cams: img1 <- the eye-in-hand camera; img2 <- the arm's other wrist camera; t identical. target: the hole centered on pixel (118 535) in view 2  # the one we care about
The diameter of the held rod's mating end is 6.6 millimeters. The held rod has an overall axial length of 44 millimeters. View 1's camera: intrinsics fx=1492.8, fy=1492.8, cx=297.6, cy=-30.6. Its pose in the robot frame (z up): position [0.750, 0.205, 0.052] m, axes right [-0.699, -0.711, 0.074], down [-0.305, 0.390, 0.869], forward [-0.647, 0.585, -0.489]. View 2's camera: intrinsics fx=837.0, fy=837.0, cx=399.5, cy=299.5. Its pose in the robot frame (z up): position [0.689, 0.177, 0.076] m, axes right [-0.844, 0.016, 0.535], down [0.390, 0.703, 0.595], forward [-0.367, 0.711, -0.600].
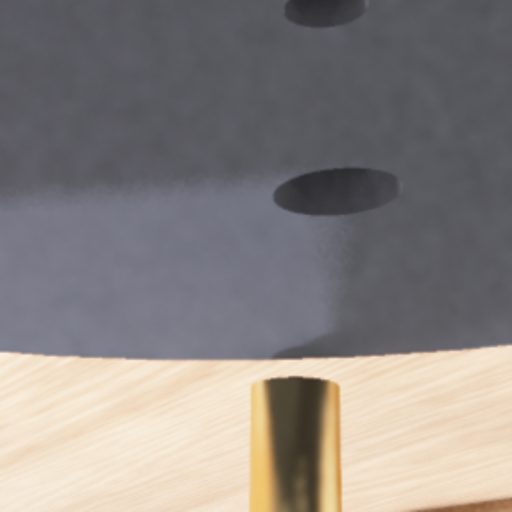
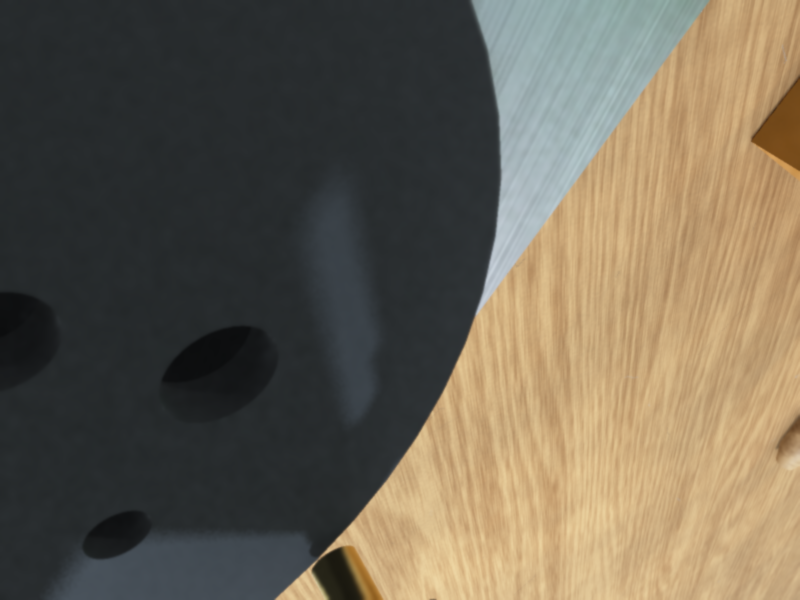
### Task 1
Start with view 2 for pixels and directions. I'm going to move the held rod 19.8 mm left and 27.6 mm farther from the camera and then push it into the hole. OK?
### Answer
Not yet. That move goes the wrong way. Tilt the held rod's back end 3.4° right and 2.5° closer to the camera, pivoting on its tip. Move the held rod 19.8 mm left and 27.6 mm closer to the camera. Then guide it straight in.
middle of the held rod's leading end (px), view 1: (295, 387)
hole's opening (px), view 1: (338, 192)
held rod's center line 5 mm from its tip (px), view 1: (295, 457)
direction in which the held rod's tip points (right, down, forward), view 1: [0.00, -0.87, 0.49]
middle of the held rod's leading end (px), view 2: (333, 561)
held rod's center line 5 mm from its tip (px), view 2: (350, 593)
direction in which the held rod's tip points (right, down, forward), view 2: [-0.49, -0.65, 0.58]
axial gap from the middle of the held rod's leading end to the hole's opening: 2.2 mm
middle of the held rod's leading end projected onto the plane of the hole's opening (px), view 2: (325, 548)
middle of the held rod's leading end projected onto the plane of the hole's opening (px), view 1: (293, 358)
